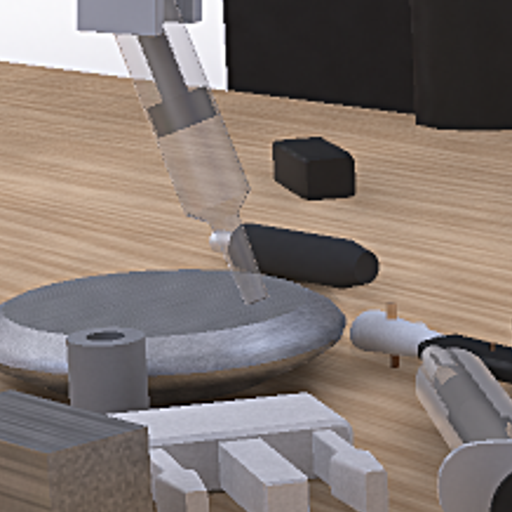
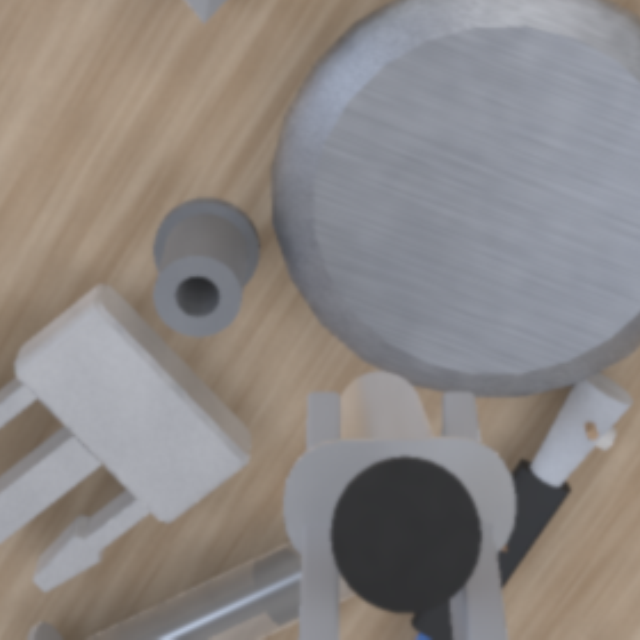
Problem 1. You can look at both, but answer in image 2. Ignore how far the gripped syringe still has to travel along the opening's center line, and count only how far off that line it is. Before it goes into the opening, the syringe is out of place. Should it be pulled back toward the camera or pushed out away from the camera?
Pulled back
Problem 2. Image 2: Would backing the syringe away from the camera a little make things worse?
Yes
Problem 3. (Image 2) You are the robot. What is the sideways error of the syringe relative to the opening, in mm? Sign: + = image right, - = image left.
+30.1 mm
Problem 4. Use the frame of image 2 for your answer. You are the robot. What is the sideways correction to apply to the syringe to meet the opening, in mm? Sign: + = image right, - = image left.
-30.1 mm
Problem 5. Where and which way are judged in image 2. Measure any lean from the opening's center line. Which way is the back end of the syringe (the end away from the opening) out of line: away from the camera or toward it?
Toward it
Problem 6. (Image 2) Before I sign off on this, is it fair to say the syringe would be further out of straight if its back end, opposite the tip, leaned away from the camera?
No
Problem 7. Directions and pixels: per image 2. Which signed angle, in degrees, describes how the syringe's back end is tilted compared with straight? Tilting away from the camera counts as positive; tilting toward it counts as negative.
-20.3°
